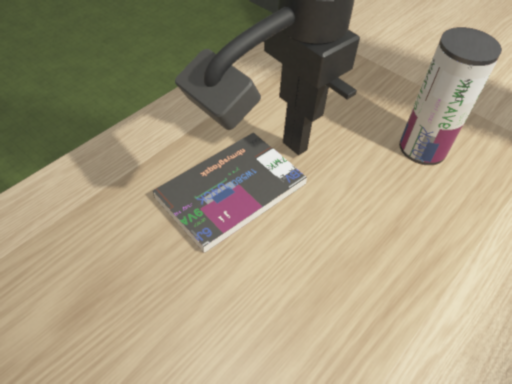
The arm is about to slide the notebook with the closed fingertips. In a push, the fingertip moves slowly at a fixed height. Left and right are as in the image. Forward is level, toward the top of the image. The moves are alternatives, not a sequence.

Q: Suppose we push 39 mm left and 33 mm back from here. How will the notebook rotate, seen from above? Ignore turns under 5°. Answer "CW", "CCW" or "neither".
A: neither

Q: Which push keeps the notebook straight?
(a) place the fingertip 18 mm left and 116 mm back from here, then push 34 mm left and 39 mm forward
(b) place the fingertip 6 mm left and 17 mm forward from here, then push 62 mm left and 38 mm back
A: (a)

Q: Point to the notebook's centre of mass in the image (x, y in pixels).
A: [231, 187]

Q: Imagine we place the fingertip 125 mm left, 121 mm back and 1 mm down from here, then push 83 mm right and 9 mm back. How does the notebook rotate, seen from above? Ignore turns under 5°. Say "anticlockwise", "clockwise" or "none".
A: anticlockwise

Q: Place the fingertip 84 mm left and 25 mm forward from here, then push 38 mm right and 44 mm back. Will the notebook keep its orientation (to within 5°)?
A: No.

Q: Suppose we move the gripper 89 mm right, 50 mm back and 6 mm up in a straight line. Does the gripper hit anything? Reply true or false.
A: false

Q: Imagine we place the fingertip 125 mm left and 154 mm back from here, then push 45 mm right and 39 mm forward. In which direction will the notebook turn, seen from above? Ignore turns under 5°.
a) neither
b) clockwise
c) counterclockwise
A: c

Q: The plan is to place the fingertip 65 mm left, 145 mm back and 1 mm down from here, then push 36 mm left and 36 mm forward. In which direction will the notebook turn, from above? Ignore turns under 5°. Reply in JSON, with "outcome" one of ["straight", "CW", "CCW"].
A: {"outcome": "CW"}

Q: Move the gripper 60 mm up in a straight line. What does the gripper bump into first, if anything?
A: Nothing

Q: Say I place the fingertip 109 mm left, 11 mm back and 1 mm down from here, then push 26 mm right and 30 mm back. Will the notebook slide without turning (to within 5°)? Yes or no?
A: Yes
